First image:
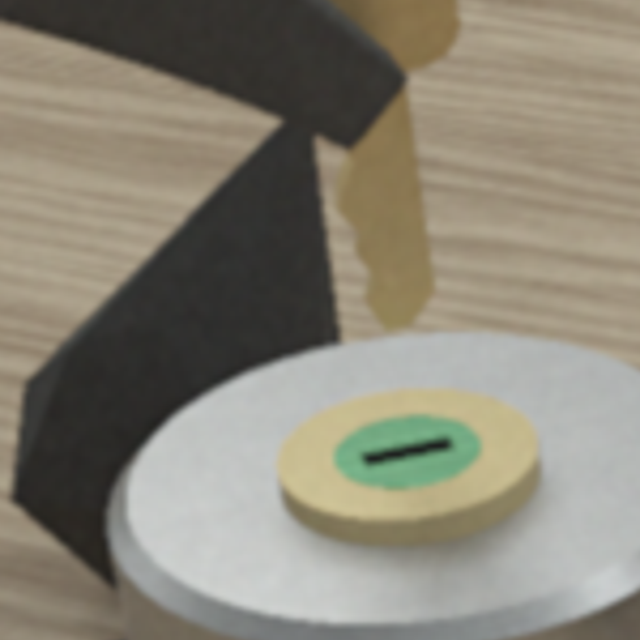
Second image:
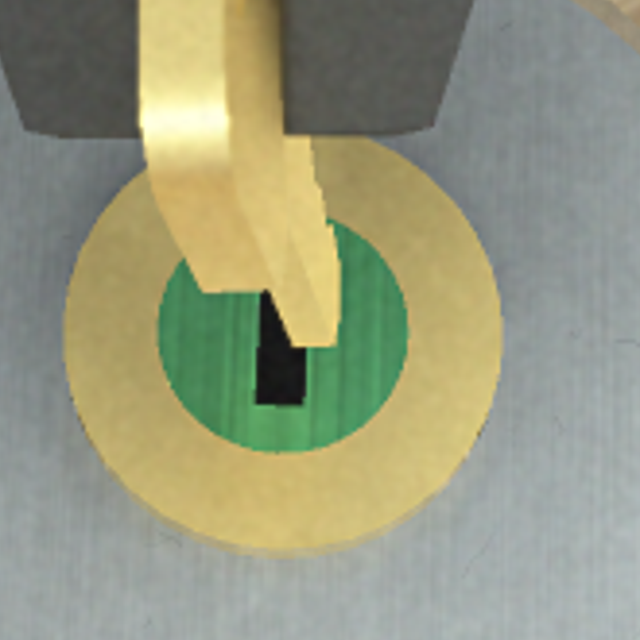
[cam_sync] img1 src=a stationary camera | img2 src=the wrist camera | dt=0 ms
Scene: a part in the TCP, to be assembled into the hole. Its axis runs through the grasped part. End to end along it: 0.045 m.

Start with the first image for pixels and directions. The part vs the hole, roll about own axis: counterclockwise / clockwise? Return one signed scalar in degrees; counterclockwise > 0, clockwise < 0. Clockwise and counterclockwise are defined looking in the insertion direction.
3

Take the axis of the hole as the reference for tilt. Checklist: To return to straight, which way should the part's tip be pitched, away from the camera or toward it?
The tip should be pitched 8° toward the camera.

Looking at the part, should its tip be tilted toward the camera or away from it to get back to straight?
toward

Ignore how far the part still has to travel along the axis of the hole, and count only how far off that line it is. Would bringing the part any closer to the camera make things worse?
No

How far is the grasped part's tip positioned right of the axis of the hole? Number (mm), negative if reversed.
0.5

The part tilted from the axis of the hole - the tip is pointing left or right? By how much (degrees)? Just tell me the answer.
right, 1 degree

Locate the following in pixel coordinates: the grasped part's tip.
[395, 323]

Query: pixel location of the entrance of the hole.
[407, 452]

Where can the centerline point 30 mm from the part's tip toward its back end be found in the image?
[354, 43]

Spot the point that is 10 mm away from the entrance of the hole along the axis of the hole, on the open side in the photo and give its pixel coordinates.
[394, 356]

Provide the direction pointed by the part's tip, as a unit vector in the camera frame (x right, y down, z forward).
[-0.01, 0.72, 0.69]

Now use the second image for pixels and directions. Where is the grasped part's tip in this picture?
[320, 288]

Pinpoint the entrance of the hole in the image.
[282, 330]

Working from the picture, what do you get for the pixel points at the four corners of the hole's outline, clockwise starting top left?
[261, 254], [310, 256], [305, 407], [254, 405]

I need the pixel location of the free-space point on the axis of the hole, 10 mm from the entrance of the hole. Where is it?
[284, 284]

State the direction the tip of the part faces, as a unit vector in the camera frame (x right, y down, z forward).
[0.13, 0.37, 0.92]

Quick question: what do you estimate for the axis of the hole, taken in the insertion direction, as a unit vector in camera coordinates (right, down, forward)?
[0.00, 0.34, 0.94]

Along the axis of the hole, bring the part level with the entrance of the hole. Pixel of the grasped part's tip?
[315, 345]

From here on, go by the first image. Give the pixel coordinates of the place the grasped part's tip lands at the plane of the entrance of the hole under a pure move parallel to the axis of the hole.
[411, 441]

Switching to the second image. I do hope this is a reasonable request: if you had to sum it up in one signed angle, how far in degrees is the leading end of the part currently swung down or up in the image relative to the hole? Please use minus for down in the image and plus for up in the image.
-2°
